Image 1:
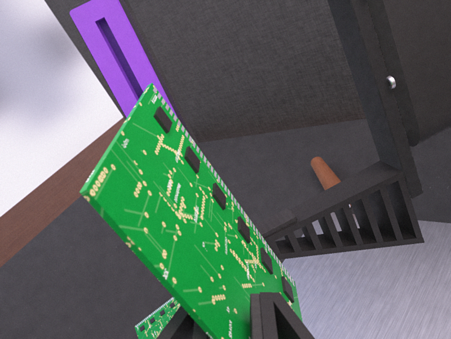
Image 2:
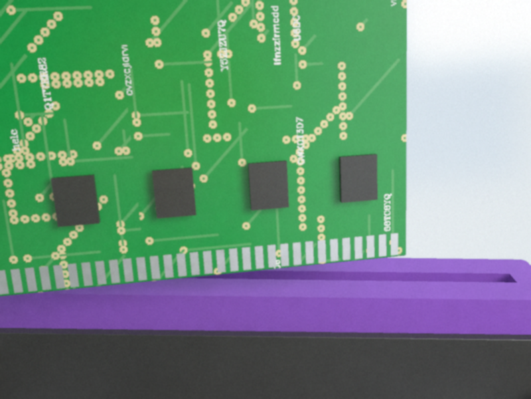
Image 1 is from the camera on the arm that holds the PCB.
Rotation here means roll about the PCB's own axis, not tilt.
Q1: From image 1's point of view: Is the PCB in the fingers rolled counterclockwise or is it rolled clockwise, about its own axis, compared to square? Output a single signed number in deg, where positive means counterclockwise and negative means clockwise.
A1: 31
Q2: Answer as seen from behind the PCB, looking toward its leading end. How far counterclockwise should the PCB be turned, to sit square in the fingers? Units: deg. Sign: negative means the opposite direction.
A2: -31
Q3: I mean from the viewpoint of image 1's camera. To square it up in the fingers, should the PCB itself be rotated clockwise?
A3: Yes
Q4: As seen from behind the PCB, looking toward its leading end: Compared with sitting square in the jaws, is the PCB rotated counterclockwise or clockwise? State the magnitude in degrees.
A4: 31° counterclockwise
